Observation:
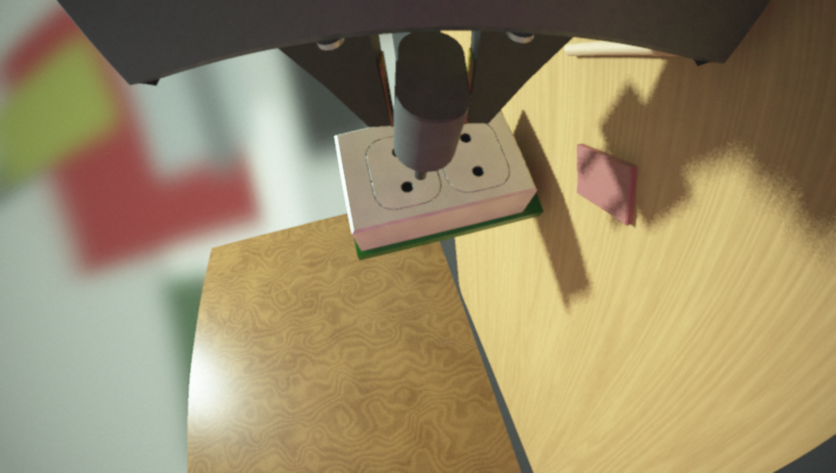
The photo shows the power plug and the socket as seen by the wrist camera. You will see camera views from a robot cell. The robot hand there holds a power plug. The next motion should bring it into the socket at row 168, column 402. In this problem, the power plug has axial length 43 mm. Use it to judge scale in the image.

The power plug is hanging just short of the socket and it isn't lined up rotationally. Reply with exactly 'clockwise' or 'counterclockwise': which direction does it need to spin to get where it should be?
counterclockwise
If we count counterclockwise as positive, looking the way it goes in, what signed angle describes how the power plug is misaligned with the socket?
-13.3°
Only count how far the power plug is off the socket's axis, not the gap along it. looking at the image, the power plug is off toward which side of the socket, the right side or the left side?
the right side
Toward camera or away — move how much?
9.8 mm away from the camera.
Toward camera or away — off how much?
9.8 mm toward the camera.
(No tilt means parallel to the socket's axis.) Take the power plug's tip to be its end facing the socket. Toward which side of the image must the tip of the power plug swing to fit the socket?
Right
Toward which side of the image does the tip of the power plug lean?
Left
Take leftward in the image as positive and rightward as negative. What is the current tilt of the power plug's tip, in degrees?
4.2°
